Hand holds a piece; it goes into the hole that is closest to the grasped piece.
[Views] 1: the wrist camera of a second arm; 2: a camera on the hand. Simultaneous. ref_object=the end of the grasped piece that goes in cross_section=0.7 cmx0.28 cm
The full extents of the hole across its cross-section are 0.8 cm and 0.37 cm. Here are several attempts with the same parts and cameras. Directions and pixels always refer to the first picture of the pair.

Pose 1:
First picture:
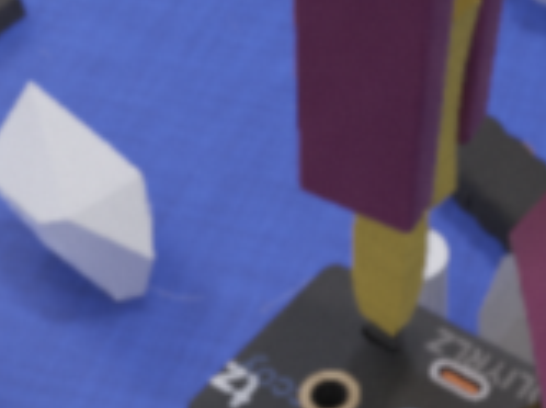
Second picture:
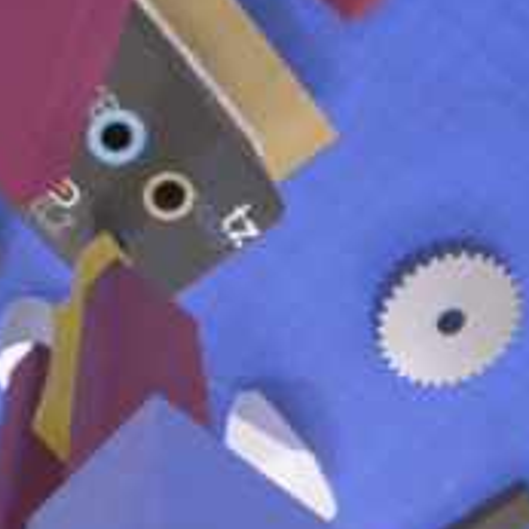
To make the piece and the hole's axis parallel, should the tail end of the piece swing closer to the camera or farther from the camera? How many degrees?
Farther, 4°
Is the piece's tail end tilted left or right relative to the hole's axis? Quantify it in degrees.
Right, 5°
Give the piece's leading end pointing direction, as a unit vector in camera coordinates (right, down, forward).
[-0.12, 0.51, 0.85]

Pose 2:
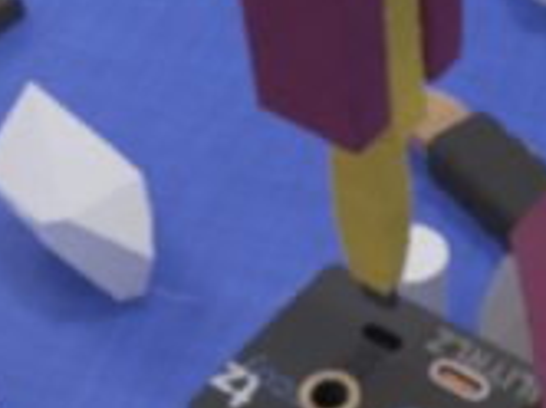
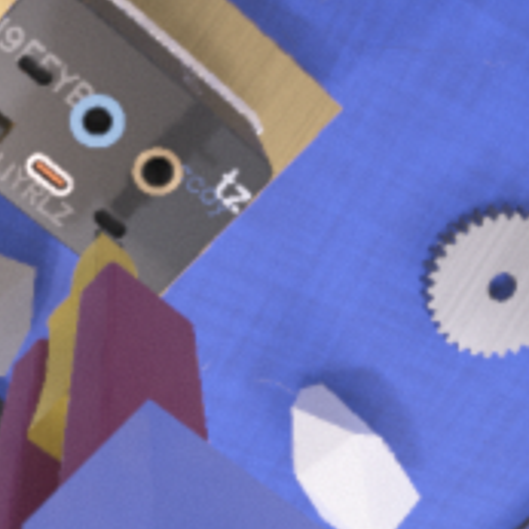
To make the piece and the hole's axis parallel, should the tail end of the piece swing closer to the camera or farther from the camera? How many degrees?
0°
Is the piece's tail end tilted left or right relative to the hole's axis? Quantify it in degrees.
0°
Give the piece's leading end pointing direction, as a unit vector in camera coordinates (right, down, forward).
[-0.04, 0.56, 0.83]

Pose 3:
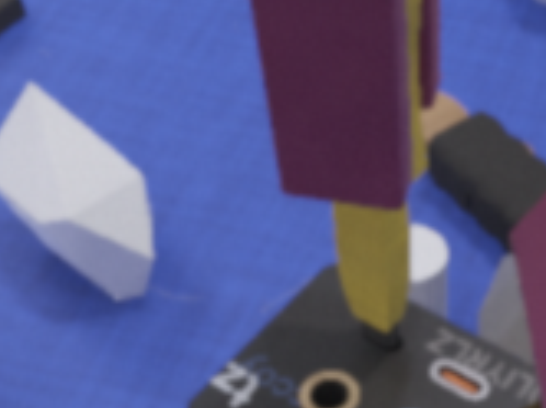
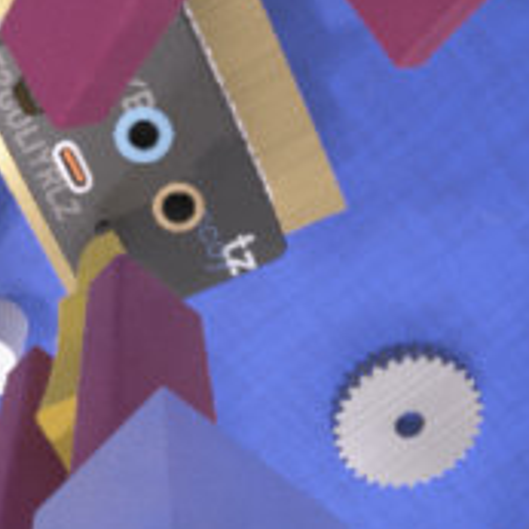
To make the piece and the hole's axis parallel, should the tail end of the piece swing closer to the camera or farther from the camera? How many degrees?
0°
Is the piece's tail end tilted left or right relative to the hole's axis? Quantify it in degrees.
0°
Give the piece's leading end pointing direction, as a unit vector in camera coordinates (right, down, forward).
[-0.04, 0.57, 0.82]

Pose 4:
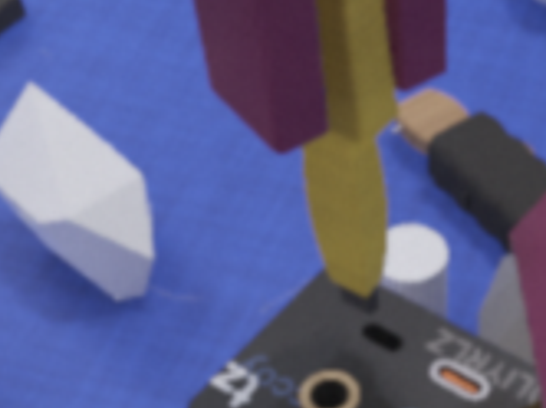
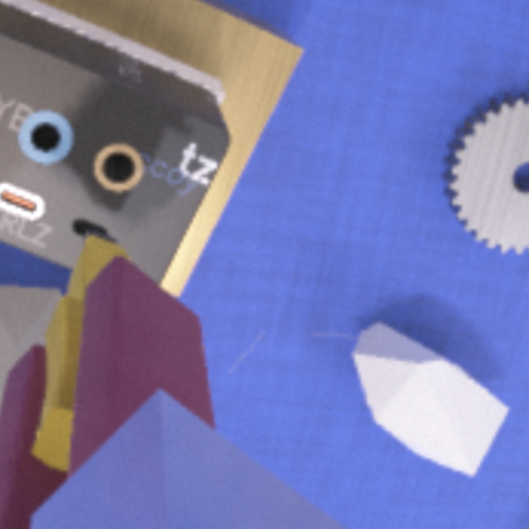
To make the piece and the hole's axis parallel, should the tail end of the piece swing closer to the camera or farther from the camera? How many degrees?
Closer, 1°
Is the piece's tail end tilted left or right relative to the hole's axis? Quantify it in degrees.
Left, 1°
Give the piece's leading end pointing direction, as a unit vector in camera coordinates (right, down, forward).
[-0.02, 0.57, 0.82]

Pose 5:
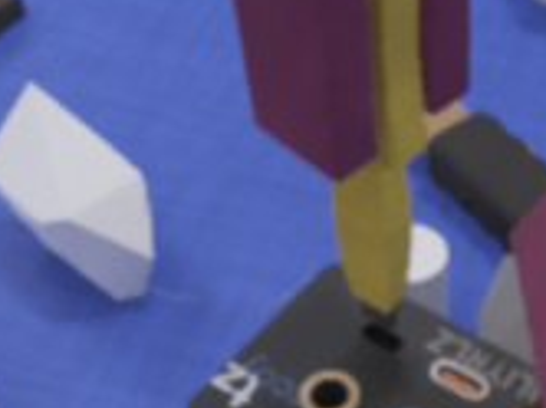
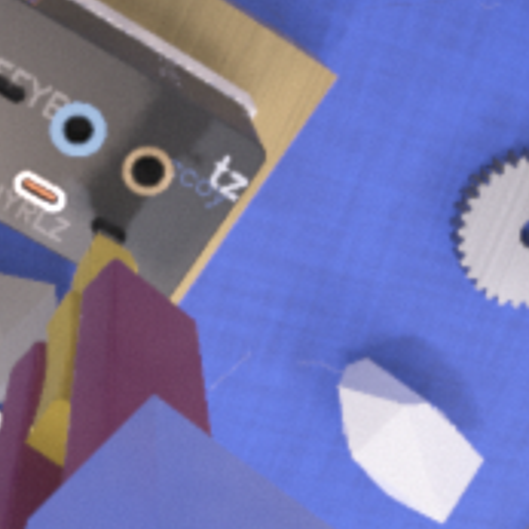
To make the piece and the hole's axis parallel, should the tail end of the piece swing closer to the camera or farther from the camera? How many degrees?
0°
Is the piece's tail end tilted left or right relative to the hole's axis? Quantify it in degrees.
0°
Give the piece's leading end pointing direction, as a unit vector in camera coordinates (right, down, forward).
[-0.04, 0.56, 0.83]
